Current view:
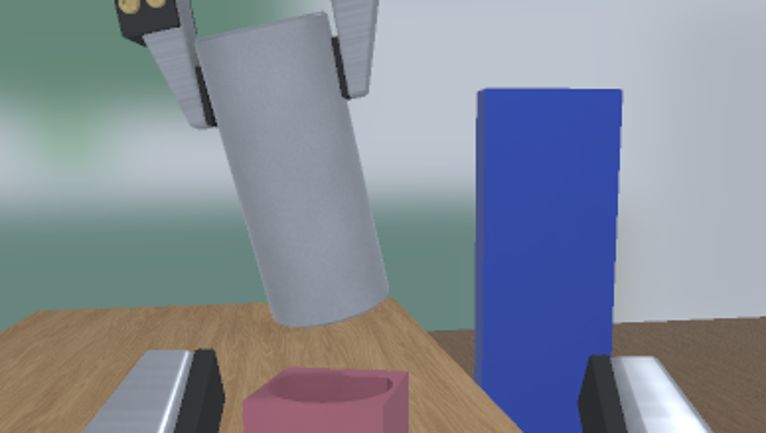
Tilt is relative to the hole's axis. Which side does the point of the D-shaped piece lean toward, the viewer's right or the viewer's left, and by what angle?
The viewer's right, 12°
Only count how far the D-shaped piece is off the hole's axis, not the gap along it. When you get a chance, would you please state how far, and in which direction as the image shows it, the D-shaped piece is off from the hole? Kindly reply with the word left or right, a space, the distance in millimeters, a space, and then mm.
right 1.0 mm
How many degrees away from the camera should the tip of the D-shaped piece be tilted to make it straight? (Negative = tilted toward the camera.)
-10°
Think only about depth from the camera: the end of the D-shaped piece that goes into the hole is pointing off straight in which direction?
Away from the camera
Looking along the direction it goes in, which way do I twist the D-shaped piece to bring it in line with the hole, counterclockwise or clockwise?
Twist it 7° clockwise.
